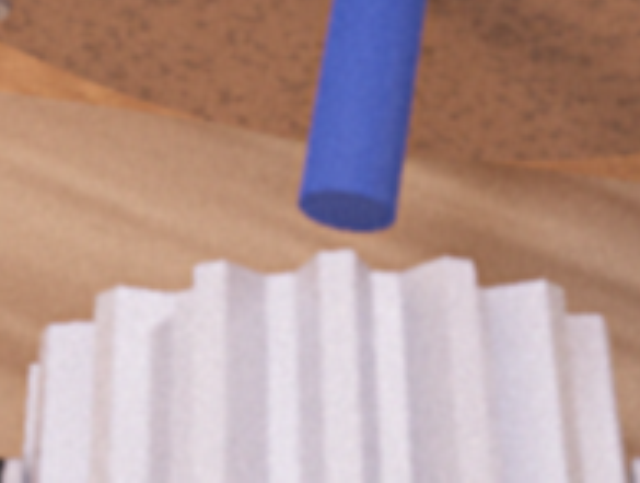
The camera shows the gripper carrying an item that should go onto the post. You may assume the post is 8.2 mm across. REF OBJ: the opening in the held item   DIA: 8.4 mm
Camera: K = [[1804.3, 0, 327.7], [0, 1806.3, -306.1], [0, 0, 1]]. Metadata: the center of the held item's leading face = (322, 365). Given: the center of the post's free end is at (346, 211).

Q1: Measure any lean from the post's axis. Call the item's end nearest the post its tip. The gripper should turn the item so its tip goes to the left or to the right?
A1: So the tip goes to the right.
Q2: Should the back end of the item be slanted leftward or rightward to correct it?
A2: It should be slanted leftward.
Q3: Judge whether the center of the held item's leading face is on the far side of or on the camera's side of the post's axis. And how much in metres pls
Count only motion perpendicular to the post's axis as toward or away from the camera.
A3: 0.000 m
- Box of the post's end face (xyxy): [297, 189, 396, 233]
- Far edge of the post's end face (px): (343, 231)
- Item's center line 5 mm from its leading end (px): (324, 432)
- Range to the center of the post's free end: 15.3 cm
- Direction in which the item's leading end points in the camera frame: [-0.03, -0.78, 0.63]
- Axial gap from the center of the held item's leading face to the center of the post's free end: 0.013 m
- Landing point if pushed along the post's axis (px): (346, 211)
